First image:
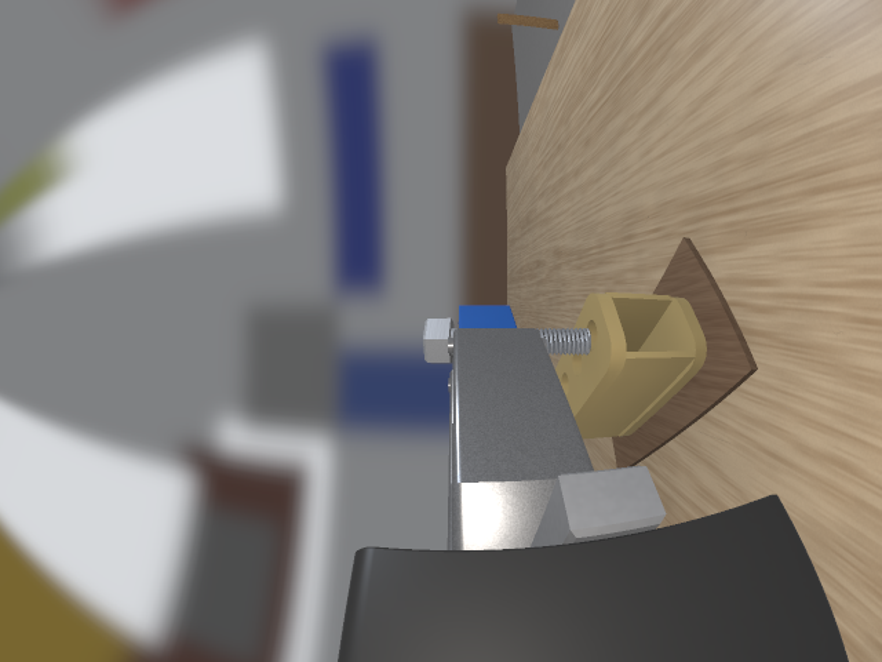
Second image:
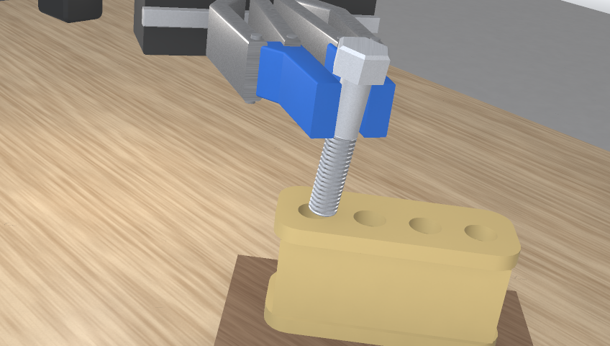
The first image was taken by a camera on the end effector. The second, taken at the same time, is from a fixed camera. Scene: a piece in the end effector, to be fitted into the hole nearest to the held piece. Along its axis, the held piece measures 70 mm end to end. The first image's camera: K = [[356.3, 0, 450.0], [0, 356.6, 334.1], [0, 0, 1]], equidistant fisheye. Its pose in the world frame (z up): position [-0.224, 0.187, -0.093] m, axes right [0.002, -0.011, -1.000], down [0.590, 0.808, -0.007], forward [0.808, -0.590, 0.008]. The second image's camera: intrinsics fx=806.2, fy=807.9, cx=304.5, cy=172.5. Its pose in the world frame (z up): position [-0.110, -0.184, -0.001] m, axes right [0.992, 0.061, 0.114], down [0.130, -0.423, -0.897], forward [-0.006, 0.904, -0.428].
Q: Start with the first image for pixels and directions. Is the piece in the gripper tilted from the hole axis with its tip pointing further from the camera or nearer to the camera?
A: nearer
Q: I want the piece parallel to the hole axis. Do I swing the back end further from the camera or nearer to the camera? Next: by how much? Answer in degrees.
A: nearer, 7°
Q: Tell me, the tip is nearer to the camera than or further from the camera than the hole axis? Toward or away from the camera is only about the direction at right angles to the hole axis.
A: further
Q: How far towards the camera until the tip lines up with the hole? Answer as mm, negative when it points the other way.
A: 1.9
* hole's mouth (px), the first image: [591, 335]
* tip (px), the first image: [588, 341]
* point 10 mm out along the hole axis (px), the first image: [569, 335]
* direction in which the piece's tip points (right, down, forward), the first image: [0.99, 0.00, -0.13]
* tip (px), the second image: [322, 209]
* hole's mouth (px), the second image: [314, 211]
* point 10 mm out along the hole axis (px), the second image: [317, 188]
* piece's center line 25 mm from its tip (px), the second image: [336, 155]
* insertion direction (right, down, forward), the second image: [-0.11, 0.90, 0.43]
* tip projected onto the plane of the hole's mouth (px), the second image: [322, 210]
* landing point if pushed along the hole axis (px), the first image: [589, 341]
